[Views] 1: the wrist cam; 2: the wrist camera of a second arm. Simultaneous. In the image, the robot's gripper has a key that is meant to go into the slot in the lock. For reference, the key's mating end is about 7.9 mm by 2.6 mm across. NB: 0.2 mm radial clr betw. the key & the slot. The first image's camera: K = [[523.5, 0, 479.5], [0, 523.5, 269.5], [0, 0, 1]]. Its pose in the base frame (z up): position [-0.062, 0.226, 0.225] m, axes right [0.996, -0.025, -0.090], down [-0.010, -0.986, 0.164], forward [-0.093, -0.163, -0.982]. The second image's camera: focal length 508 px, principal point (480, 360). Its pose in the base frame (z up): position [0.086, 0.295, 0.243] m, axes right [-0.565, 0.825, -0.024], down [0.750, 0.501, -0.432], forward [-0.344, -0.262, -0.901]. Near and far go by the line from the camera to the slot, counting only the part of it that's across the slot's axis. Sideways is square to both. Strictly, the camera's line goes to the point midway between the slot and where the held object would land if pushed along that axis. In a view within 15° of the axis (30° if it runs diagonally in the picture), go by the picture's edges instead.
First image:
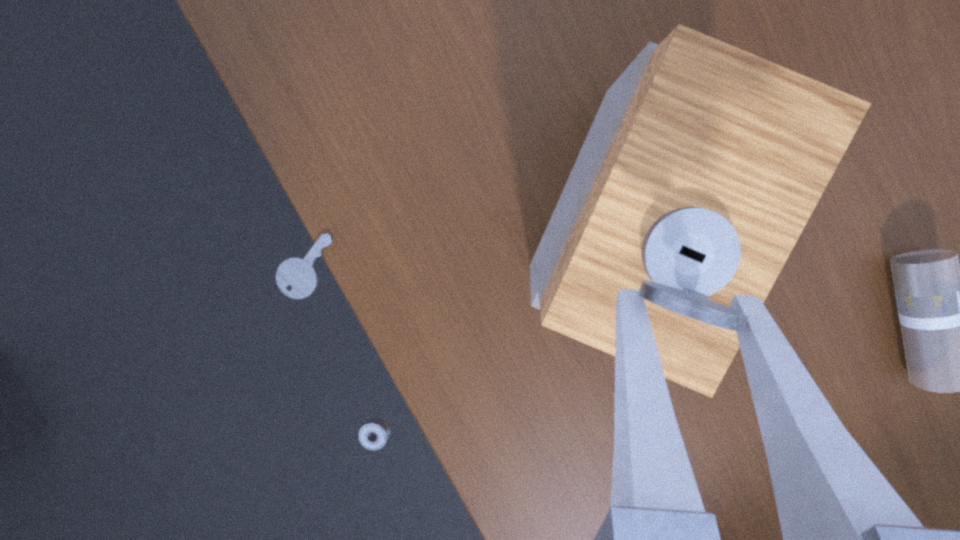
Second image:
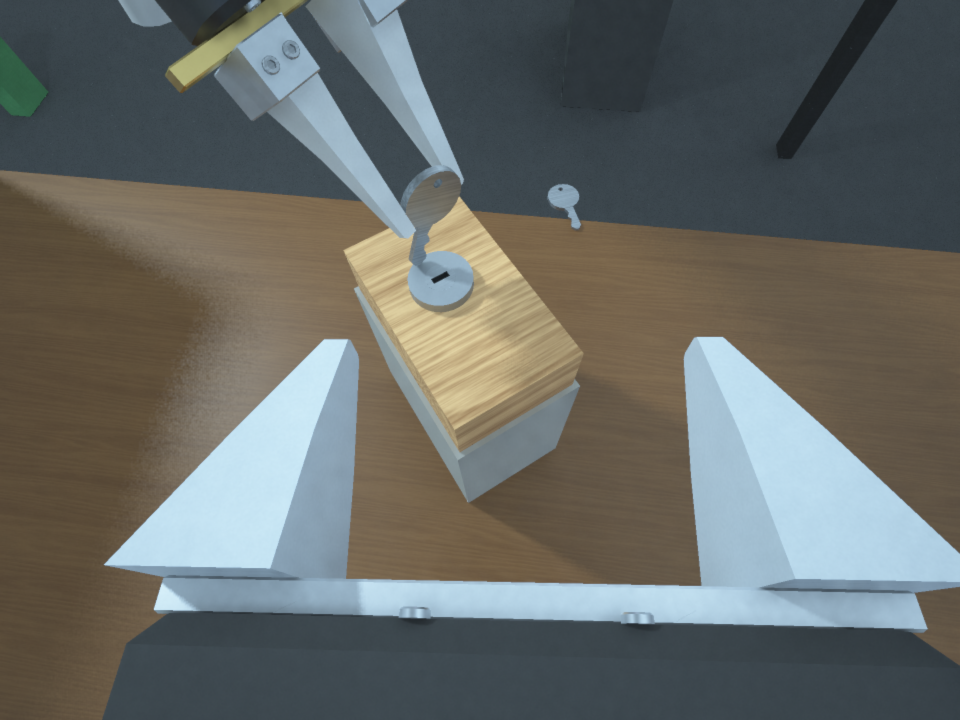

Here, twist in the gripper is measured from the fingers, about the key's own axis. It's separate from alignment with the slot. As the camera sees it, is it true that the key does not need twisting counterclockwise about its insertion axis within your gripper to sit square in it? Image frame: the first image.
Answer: No
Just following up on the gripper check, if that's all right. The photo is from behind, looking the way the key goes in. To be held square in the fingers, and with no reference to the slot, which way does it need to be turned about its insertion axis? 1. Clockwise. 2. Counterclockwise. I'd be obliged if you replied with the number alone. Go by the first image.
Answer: 2
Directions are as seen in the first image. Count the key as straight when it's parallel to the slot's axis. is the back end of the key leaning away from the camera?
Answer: no
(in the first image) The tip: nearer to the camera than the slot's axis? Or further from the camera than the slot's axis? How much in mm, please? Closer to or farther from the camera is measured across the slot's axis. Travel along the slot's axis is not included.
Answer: further, 7.1 mm
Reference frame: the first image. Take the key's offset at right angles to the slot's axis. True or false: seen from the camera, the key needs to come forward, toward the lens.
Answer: True
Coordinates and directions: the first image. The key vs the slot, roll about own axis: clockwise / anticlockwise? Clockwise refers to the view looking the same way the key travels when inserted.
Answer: anticlockwise
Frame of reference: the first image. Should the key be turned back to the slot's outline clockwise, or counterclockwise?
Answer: clockwise
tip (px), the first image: (694, 294)
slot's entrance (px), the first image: (692, 254)
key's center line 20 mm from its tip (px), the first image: (692, 299)
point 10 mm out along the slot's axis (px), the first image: (702, 258)
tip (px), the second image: (416, 263)
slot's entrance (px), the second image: (440, 277)
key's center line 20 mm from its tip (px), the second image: (424, 229)
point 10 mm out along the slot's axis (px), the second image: (438, 264)
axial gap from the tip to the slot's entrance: 1.4 mm
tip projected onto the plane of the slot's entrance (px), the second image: (416, 265)
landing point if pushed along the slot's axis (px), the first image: (693, 294)
